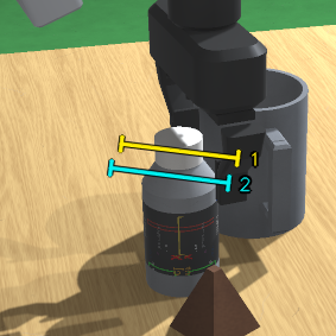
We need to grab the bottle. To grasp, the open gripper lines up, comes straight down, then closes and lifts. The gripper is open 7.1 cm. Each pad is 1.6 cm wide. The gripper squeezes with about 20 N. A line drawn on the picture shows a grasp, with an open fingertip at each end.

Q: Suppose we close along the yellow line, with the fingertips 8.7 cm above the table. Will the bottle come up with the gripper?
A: Yes.
